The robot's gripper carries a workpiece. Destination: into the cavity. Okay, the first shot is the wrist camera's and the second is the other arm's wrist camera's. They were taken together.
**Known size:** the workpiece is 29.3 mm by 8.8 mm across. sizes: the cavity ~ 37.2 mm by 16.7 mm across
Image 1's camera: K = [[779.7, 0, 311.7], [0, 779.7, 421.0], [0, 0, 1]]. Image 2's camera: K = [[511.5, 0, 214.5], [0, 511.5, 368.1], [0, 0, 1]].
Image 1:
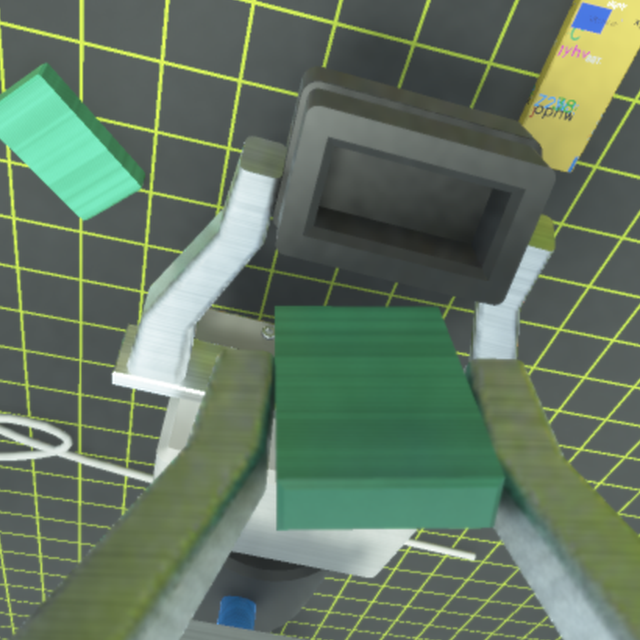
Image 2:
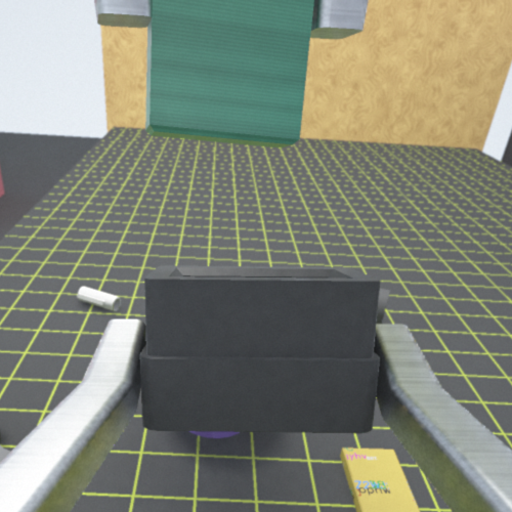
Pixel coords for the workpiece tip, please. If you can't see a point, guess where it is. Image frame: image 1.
(355,325)
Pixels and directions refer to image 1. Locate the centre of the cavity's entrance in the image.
(412,212)
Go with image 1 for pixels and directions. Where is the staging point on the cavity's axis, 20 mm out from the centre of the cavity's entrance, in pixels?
(423,248)
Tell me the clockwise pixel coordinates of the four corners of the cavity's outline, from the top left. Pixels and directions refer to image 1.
(334,148), (513,195), (483,271), (313,229)
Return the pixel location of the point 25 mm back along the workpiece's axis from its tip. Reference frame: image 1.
(369,401)
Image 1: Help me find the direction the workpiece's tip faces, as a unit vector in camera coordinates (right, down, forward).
[-0.04, -0.57, 0.82]
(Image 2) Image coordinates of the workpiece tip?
(221,140)
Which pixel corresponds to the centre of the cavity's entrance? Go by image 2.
(257,272)
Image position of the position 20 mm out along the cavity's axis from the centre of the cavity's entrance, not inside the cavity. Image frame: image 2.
(260,184)
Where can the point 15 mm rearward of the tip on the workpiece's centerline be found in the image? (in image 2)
(226,54)
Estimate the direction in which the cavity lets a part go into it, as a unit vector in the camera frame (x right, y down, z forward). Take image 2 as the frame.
[-0.01, 0.96, 0.29]
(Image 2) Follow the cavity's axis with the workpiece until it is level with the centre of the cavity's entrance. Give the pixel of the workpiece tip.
(220,279)
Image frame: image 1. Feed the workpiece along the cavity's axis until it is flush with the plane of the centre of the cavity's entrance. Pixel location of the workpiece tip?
(349,267)
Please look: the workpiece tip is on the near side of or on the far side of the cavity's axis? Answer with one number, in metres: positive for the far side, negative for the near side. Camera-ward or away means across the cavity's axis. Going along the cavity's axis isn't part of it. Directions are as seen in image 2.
-0.015
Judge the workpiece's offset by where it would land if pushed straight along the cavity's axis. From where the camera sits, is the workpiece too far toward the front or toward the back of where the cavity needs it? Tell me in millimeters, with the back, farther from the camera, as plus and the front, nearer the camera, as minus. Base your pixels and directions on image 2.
-15 mm
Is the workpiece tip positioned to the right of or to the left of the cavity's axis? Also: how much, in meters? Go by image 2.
0.008 m left
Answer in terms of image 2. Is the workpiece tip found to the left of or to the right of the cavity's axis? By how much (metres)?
0.008 m left
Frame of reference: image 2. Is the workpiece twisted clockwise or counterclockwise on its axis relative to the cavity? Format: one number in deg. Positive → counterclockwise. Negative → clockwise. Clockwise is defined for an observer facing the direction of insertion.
13
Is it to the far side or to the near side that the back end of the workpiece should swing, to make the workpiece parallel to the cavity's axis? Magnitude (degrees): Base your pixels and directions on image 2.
1° to the far side
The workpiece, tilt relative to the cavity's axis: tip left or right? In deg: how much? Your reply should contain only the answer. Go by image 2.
3° left
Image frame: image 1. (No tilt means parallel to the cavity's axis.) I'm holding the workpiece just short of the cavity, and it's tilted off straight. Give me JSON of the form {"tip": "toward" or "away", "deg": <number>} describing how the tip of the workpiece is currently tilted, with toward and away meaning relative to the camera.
{"tip": "toward", "deg": 2}
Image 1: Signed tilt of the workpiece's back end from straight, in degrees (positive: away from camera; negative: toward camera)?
+2°
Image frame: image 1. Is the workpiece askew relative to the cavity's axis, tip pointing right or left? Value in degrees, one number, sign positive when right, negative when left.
-2
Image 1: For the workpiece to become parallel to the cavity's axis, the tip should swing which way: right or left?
right
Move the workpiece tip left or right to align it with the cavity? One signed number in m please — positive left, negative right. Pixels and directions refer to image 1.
-0.015
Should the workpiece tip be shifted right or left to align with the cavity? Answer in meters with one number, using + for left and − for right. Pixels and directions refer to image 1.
-0.015
